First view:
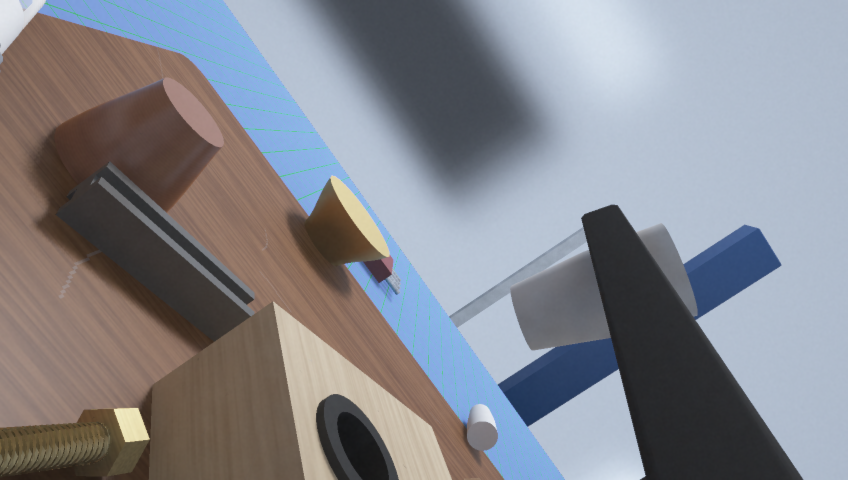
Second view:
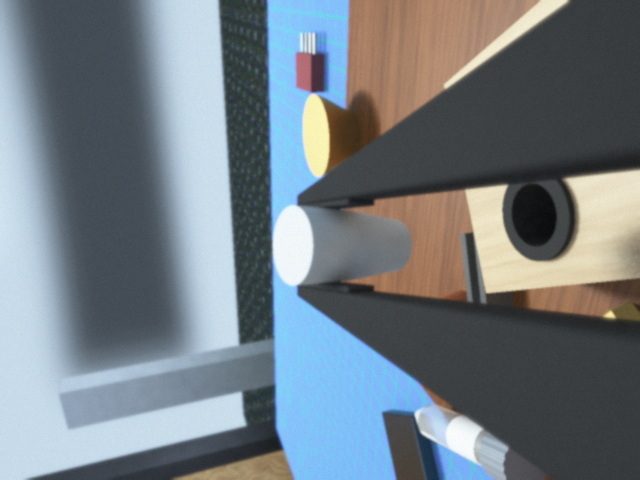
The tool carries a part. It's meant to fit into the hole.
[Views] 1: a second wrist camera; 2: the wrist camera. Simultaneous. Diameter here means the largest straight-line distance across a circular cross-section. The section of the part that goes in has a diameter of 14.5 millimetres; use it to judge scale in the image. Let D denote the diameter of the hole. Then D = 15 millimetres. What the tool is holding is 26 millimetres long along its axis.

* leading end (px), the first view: [522, 317]
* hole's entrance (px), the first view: [363, 450]
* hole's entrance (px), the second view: [532, 215]
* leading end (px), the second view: [394, 245]
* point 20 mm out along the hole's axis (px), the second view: [460, 224]
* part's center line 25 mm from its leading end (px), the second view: [296, 245]
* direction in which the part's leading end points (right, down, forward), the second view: [0.84, 0.00, 0.55]
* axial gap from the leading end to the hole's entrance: 35.4 mm
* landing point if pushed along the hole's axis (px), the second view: [525, 226]
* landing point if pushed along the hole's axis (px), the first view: [352, 429]
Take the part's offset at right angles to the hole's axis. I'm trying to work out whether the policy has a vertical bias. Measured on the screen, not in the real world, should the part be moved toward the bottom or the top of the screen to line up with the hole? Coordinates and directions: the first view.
Bottom
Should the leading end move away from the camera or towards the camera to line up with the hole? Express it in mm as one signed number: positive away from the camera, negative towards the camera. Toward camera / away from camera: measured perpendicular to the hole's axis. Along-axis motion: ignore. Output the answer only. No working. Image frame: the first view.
-0.3
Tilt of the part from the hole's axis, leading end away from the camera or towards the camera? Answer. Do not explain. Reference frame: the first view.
away
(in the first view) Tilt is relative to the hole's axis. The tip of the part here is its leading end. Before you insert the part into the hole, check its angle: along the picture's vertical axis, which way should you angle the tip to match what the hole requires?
Down
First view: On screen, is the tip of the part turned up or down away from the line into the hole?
up
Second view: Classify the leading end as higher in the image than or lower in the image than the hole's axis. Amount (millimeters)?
lower, 2.5 mm
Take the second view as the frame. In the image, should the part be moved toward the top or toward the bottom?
Top
